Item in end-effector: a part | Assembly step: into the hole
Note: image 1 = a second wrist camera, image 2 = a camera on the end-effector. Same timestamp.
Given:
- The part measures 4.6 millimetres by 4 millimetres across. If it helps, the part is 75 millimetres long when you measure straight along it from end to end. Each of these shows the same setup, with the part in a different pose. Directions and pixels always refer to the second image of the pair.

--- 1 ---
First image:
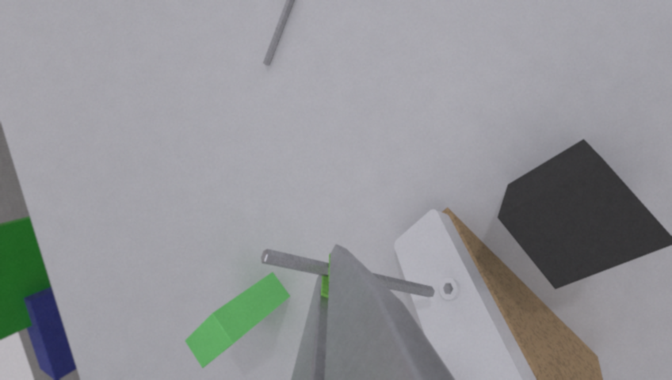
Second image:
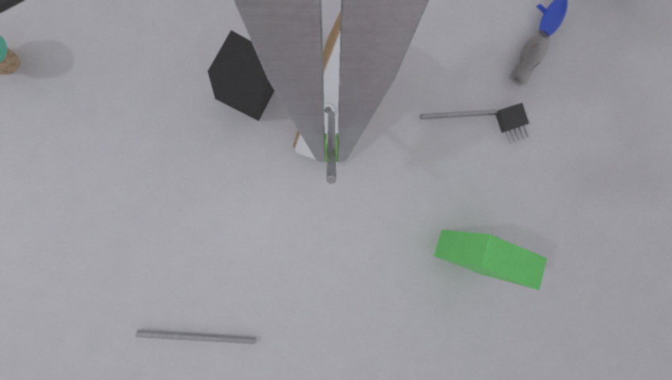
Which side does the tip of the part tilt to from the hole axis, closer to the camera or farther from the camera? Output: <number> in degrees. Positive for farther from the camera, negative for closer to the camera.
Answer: 0
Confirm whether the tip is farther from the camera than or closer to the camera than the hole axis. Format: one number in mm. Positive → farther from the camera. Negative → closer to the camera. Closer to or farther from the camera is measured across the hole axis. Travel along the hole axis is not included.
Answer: -2.2
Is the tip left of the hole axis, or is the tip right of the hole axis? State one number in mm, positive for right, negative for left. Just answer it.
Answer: 2.1
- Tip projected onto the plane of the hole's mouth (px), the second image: x=331, y=107

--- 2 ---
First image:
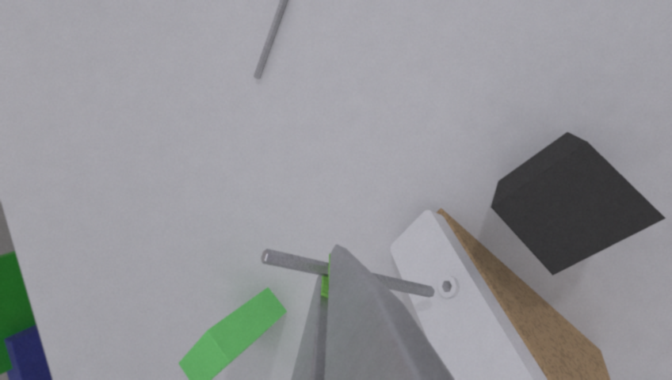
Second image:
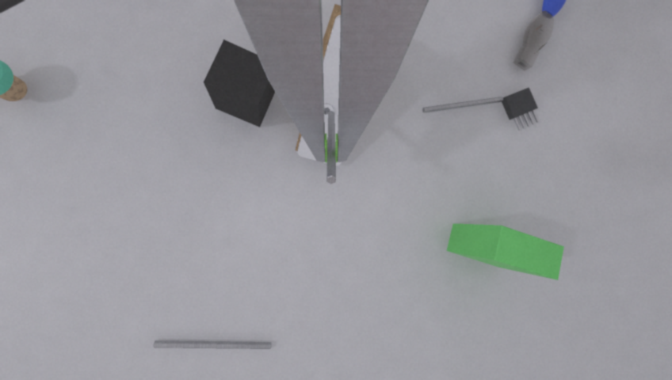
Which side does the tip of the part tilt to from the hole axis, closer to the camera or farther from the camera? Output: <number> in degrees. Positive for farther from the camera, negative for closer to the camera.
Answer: 0
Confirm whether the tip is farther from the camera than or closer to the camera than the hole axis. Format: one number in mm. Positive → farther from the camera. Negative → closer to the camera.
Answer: -2.2
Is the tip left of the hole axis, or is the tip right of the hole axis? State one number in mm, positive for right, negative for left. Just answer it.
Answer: 3.0
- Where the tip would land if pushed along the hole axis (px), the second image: x=331, y=108
